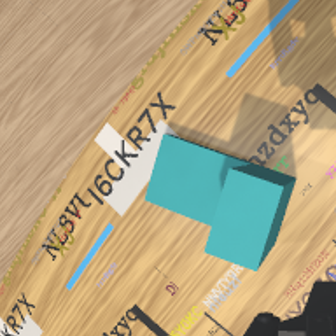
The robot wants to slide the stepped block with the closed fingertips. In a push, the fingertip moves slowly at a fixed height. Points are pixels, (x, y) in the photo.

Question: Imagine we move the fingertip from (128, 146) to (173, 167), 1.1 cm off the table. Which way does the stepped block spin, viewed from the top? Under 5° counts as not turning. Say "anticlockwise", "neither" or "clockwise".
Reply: neither
